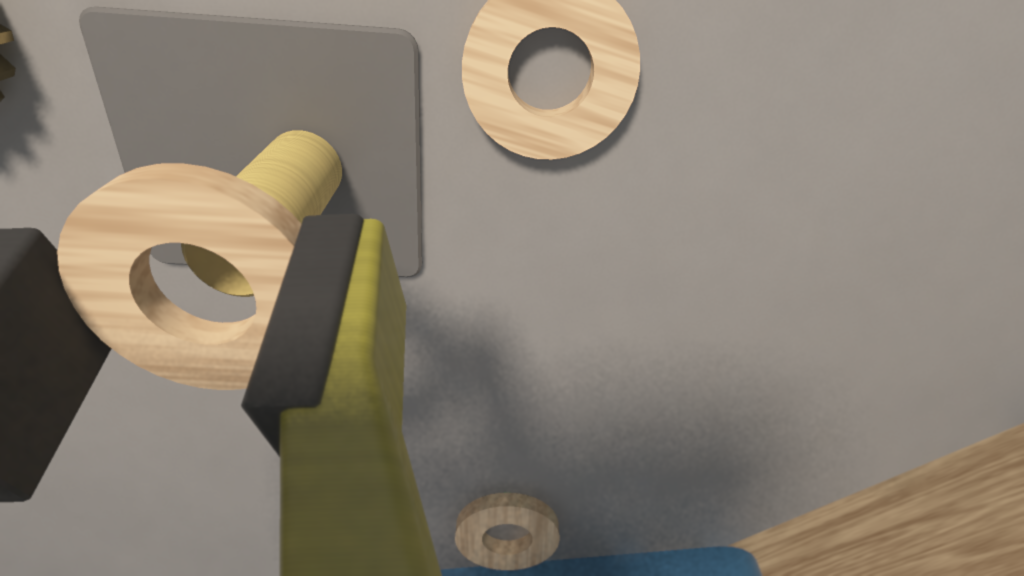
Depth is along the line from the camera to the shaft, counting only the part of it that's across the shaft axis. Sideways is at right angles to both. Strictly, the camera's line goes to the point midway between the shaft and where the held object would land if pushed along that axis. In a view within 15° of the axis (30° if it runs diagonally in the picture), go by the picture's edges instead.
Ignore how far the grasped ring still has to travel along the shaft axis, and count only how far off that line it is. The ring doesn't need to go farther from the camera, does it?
Yes, it does.

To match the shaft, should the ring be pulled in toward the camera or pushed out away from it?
Pushed out

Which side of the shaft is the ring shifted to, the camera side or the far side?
The camera side, 2 mm.
